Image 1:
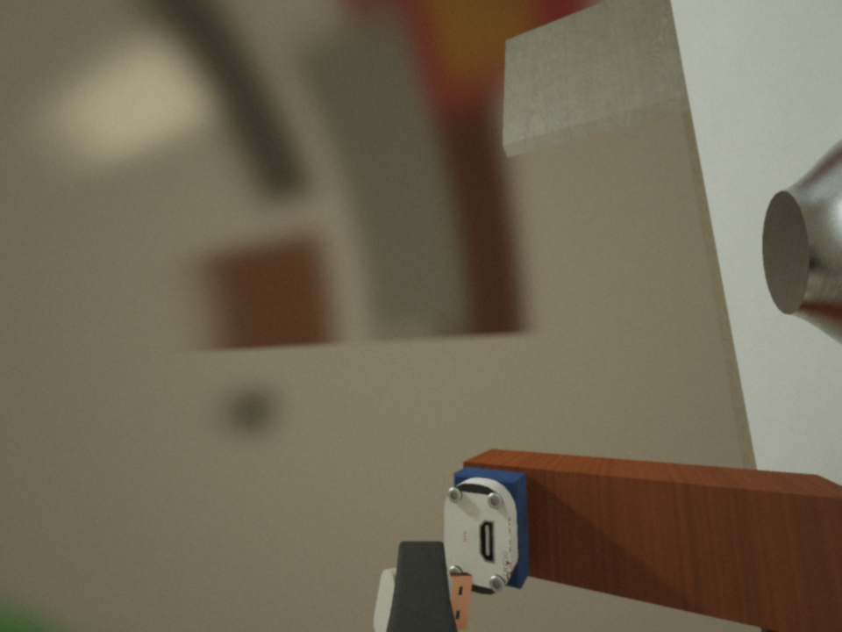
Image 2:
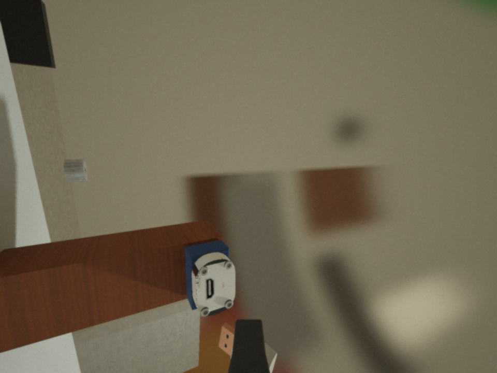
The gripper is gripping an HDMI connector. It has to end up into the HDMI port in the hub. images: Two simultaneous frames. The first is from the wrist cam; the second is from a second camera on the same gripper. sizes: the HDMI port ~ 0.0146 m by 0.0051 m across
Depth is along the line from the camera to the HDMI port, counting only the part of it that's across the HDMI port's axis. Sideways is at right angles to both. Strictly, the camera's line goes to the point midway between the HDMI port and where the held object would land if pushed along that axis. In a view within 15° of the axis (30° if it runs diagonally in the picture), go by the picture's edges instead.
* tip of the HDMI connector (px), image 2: (222, 333)
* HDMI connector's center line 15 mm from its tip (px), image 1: (425, 600)
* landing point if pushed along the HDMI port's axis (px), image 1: (503, 549)

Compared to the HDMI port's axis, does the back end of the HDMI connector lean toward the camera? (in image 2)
no

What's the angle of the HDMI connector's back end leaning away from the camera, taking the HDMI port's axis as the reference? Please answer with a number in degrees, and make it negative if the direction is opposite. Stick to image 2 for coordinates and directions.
25

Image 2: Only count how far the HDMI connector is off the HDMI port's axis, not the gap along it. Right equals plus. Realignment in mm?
5.7 mm

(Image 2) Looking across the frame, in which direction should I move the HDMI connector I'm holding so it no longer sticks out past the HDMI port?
To the right.

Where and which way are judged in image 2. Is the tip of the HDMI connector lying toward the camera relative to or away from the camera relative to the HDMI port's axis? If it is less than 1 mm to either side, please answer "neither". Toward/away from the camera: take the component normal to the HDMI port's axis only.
toward
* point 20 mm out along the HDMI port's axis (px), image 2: (220, 305)
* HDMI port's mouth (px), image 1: (486, 540)

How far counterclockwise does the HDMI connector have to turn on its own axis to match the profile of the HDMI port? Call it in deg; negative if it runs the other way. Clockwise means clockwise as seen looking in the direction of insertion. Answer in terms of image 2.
2
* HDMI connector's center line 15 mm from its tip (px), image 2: (246, 350)
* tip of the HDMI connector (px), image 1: (465, 598)
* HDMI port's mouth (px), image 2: (210, 288)

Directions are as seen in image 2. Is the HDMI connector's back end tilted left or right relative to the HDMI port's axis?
right

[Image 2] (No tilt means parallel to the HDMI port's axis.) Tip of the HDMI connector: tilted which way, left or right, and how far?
23° to the left
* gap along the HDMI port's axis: 42.5 mm
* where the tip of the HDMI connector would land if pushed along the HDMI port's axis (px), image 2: (200, 288)
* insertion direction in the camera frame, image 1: [0.46, 0.16, 0.87]

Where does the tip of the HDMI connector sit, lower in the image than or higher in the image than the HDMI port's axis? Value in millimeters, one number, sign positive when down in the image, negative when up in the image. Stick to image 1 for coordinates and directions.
1.9
